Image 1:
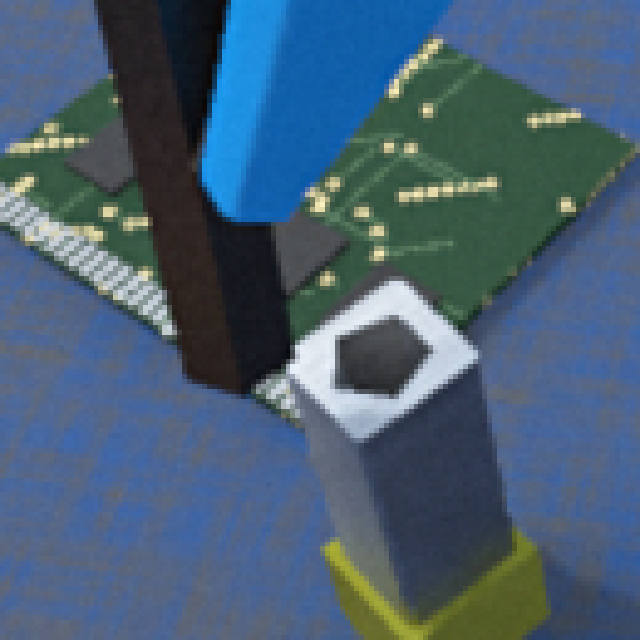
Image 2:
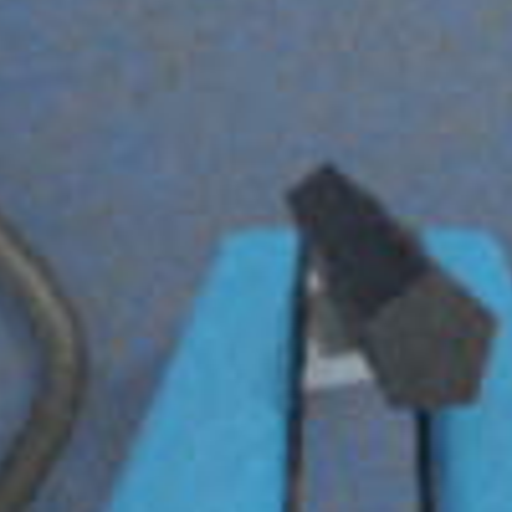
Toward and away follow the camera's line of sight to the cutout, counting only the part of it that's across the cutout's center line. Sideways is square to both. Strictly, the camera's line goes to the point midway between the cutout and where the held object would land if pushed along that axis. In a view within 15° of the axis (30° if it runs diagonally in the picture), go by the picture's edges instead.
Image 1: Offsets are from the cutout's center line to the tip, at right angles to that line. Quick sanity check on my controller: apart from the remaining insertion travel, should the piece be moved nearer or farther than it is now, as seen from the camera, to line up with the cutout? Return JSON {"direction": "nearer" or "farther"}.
{"direction": "farther"}
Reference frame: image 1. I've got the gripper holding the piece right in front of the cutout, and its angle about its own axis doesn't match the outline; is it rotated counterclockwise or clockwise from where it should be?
It's rotated 10° clockwise from where it should be.
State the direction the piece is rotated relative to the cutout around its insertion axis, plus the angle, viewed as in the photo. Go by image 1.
clockwise, 10°
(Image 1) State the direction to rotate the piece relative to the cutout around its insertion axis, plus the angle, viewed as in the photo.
counterclockwise, 10°
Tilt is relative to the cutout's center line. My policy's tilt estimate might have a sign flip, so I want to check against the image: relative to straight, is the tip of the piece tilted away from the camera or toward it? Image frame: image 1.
The tip is tilted toward the camera.
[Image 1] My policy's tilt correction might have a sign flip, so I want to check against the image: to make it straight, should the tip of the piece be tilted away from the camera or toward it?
The tip should be tilted away from the camera.
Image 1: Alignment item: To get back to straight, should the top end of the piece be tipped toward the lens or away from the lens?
The top end should be tipped 9° toward the lens.
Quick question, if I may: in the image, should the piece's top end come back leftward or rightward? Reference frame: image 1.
It should come back 4° leftward.
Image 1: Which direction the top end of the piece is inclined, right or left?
It is inclined to the right.
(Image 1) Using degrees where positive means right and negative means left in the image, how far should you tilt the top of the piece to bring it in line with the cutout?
-4°
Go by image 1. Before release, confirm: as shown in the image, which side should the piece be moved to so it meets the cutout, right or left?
Right
